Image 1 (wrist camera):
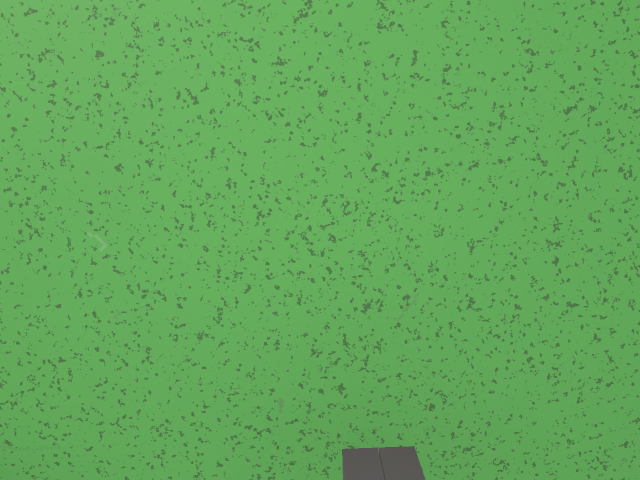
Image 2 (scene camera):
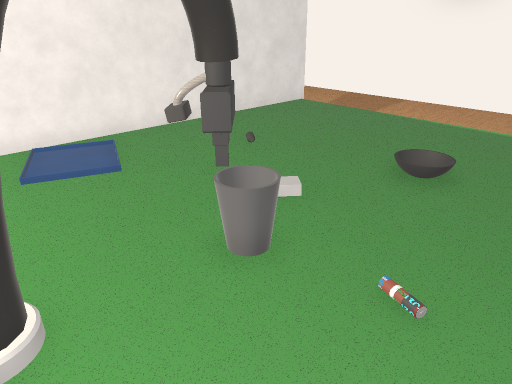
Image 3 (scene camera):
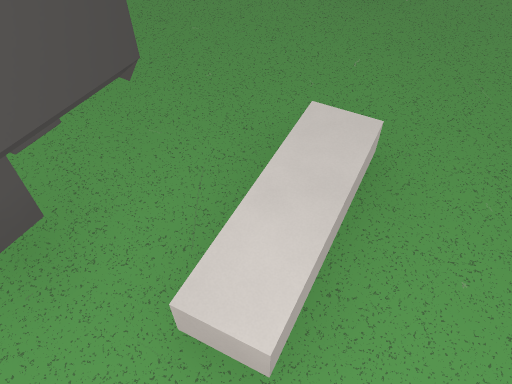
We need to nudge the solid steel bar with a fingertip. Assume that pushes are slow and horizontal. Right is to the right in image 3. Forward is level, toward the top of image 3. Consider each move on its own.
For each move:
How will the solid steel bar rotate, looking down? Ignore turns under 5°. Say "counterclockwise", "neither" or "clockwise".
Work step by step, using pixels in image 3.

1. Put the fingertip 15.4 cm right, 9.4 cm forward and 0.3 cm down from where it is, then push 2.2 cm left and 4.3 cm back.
Center of mass: (295, 210)
Path: (362, 92) to (332, 145)
The line of the push goes through the center of mass.
That leaves almost no lever to turn it.
Answer: neither

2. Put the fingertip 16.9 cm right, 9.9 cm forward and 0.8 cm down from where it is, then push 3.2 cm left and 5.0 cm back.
Center of mass: (295, 210)
Path: (386, 95) to (340, 156)
Looking along the push, its line passes 0.1 cm left of the center of mass.
That leaves almost no lever to turn it.
Answer: neither

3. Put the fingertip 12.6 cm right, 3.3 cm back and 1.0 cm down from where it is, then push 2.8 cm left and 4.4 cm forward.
Center of mass: (295, 210)
Path: (341, 321) to (259, 222)
Looking along the push, its line passes 1.4 cm left of the center of mass.
Pushing on the left turns it clockwise.
Answer: clockwise

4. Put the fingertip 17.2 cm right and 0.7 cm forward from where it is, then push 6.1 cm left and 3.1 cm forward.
Center of mass: (295, 210)
Path: (447, 213) to (289, 160)
Looking along the push, its line passes 2.2 cm right of the center of mass.
Pushing on the right turns it counterclockwise.
Answer: counterclockwise

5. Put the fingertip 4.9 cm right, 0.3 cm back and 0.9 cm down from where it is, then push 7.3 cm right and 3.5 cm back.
Center of mass: (295, 210)
Path: (137, 248) to (331, 333)
Looking along the push, its line passes 4.2 cm right of the center of mass.
Pushing on the right turns it counterclockwise.
Answer: counterclockwise

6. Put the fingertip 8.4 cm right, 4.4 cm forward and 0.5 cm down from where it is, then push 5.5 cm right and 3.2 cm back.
Center of mass: (295, 210)
Path: (231, 159) to (360, 212)
Looking along the push, its line passes 1.3 cm left of the center of mass.
Pushing on the left turns it clockwise.
Answer: clockwise
